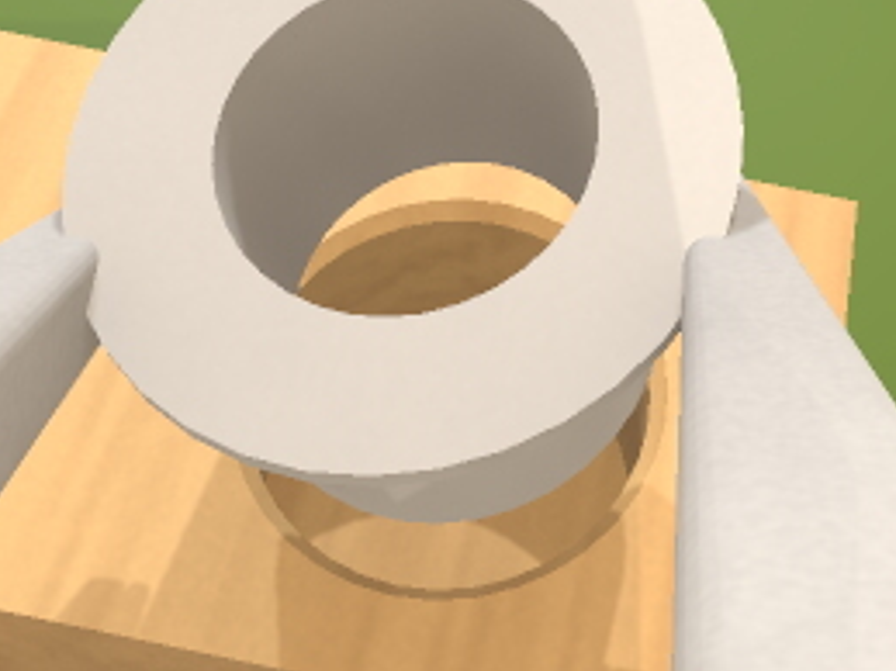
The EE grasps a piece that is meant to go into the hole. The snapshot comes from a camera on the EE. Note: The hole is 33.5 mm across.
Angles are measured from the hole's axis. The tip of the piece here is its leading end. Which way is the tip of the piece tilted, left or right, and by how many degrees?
Right, 7 degrees
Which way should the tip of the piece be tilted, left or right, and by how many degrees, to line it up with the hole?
Left, 7 degrees
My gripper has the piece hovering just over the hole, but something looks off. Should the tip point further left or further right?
Further left.
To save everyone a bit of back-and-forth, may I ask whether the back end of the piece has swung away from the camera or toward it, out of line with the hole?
Toward
